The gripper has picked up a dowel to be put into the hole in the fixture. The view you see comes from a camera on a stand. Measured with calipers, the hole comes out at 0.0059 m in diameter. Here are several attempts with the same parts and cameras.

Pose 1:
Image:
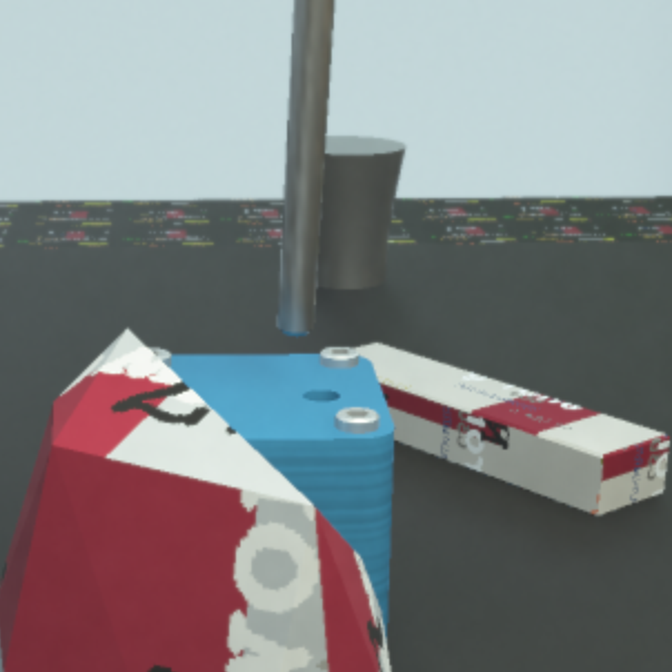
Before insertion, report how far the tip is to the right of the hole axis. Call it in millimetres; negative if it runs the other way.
-4

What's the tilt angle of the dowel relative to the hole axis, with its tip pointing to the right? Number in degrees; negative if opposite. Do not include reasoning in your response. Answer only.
-3

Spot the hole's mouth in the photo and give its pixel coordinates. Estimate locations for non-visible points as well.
(321, 395)

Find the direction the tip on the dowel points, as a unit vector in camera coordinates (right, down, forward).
[-0.07, 0.84, 0.54]

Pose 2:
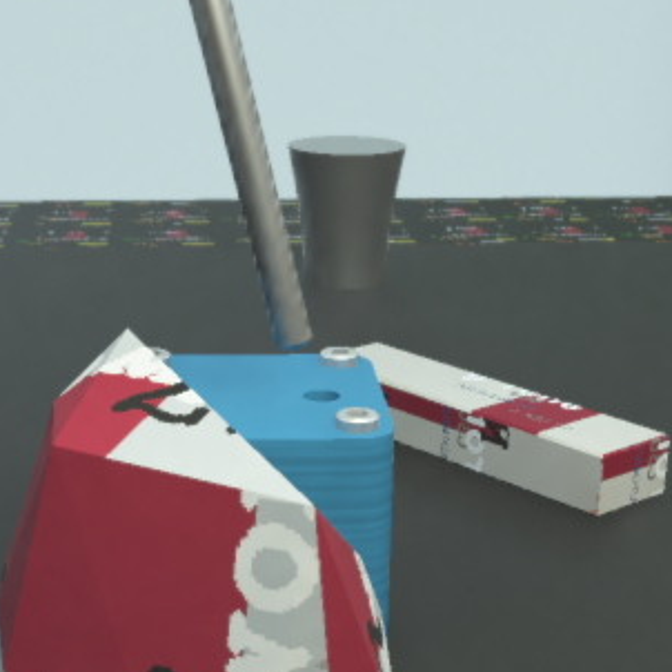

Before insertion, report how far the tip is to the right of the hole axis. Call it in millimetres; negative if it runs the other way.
-4

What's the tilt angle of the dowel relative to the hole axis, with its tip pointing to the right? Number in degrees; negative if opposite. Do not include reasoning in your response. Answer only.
+14

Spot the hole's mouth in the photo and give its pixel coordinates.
(321, 395)

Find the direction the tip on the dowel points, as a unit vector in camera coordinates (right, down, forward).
[0.23, 0.87, 0.43]

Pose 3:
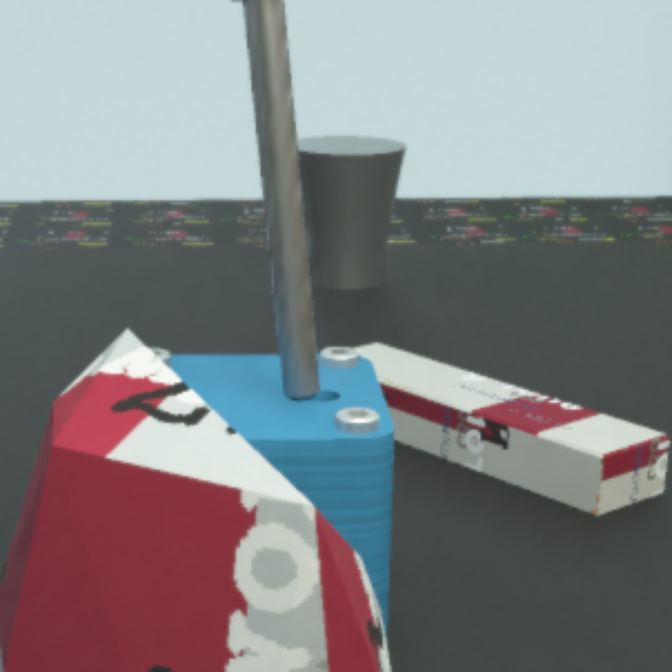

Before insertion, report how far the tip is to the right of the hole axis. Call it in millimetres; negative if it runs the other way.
-3

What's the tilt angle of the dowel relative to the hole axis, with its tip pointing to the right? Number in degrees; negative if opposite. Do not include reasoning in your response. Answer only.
+6

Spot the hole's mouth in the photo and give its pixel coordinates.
(321, 395)

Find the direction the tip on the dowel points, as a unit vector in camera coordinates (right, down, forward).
[0.09, 0.88, 0.46]

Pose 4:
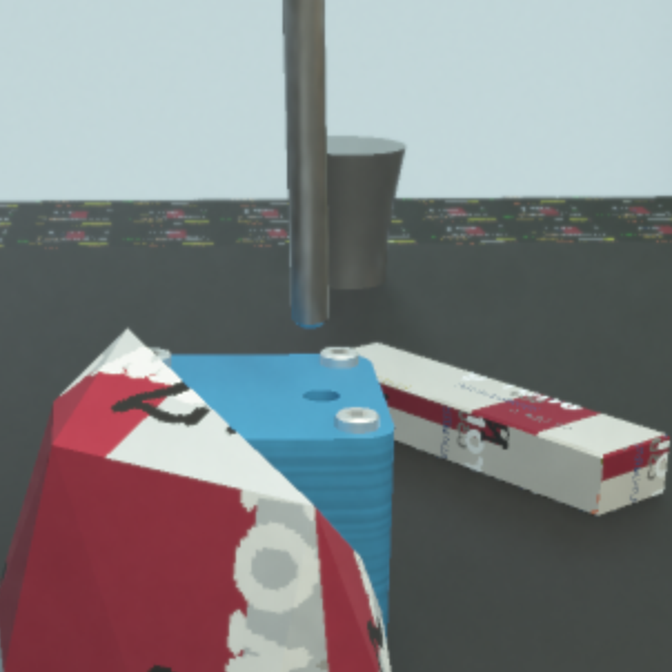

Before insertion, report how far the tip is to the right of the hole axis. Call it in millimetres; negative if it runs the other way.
-2

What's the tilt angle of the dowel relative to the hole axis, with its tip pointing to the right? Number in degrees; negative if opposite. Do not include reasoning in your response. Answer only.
+2

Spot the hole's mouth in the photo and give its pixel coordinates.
(321, 395)

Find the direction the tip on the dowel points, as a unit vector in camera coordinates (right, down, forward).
[0.01, 0.81, 0.58]

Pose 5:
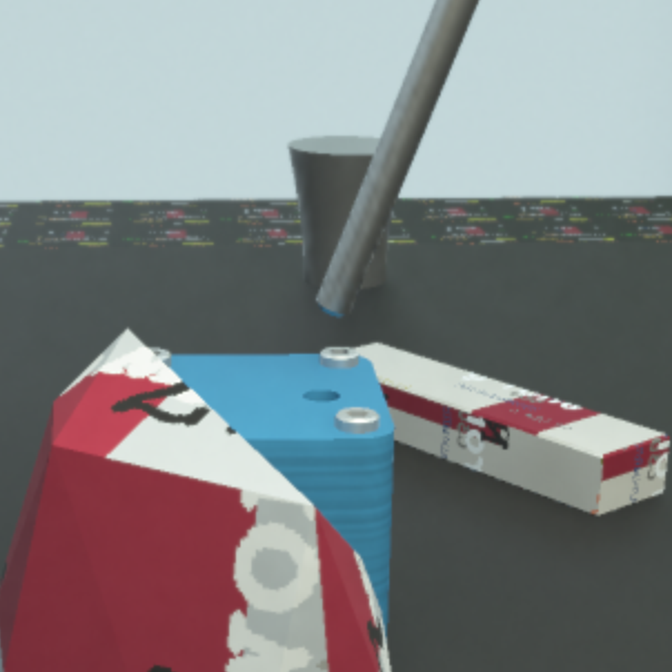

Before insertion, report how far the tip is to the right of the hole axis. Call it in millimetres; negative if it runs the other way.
+1

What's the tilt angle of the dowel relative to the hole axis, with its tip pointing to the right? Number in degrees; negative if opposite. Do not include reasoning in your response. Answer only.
-21

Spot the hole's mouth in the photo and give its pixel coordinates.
(321, 395)

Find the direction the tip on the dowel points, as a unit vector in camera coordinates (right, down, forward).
[-0.37, 0.78, 0.51]
